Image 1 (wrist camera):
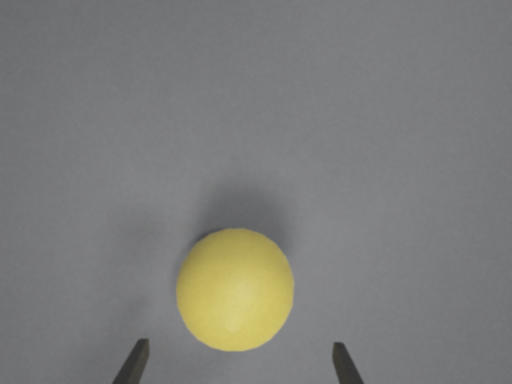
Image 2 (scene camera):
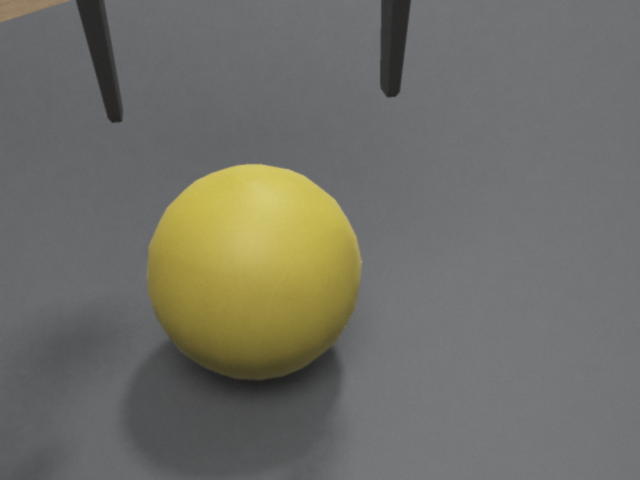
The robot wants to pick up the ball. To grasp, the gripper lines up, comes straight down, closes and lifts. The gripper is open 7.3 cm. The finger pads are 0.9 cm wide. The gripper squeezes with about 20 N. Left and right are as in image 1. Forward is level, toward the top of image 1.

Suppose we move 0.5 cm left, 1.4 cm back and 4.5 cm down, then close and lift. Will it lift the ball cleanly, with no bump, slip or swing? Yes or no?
Yes

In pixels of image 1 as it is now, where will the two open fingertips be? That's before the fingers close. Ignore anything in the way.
(168, 305) and (300, 308)

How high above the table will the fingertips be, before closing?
3.9 cm
